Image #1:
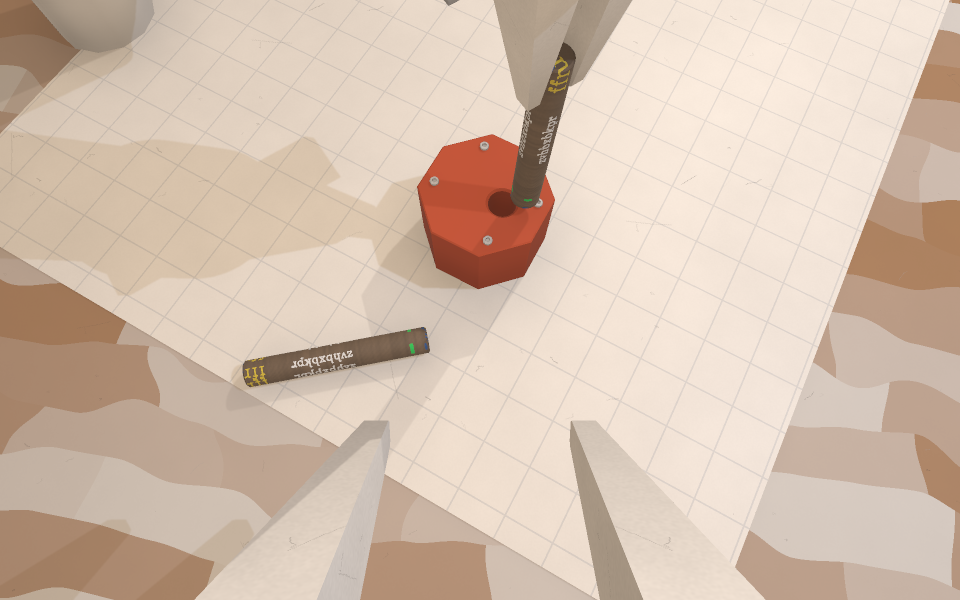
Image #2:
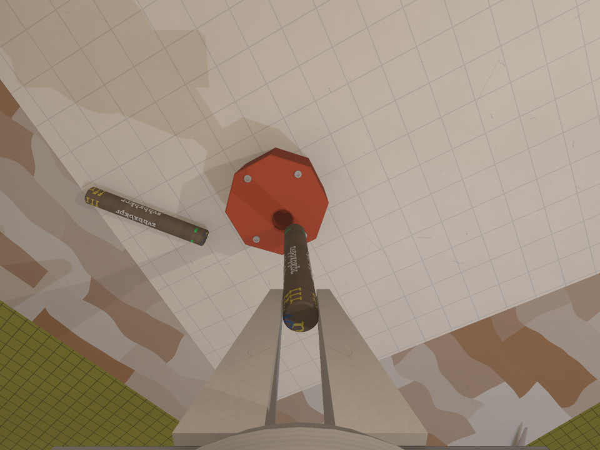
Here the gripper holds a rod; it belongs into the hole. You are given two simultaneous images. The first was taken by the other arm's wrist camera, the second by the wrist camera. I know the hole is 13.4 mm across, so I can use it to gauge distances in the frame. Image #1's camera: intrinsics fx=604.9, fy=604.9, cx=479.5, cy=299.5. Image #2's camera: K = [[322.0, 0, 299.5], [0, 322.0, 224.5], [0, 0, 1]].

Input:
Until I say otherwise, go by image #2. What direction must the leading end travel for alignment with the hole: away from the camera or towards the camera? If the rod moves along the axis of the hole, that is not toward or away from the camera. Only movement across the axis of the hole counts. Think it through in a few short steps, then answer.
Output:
Image #2: leading end at (294, 233), hole at (282, 220)
Image #1: leading end at (524, 196), hole at (502, 202)
Let g be the gap along the axis, d the offset away from image #2's camera, and s the offset to the right in image #2
s ≈ 8.5 mm
In image #2 it looks 6.3 mm out along the axis: 0.32 g + 0.95 d - 0.06 s = 6.3
In image #1 it looks 3.6 mm out along the axis: 0.47 g - 0.73 d + 0.49 s = 3.6
Solving: g = 6.5 mm, d = 5.0 mm
=> towards
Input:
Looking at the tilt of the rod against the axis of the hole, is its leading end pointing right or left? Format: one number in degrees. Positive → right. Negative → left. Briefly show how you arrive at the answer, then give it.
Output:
Leading end at (294, 233)
50 mm back along its center line: (297, 269)
If it were straight, that would be at (292, 270)
The difference has a component of 4.4 px right
At about 2.13 px/mm, that's 4.4 / 2.13 = 2.1 mm
Its back end leans asin(2.1 / 50) = 2° that way, so its leading end points left
=> -2
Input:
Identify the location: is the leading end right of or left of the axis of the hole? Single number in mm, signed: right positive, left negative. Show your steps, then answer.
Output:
Leading end at (294, 233), hole at (282, 220)
Gap along the axis ≈ 6.7 mm
Pushed straight in, it lands at (294, 229)
Its miss has a component of 13.5 px right
Scale that way ≈ 1.58 px/mm
Offset = 13.5 / 1.58 = 8.5 mm
=> 8.5
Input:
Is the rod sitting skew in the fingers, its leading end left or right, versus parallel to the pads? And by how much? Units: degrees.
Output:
left, 2 deg
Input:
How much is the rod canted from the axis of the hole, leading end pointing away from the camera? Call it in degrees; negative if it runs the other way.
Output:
1
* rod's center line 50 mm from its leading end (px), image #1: (539, 128)
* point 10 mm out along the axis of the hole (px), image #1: (503, 192)
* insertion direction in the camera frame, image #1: [-0.01, 0.33, 0.95]
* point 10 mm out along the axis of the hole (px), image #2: (281, 226)
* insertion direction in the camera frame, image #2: [0.00, -0.32, 0.95]
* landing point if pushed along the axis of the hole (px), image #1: (523, 203)
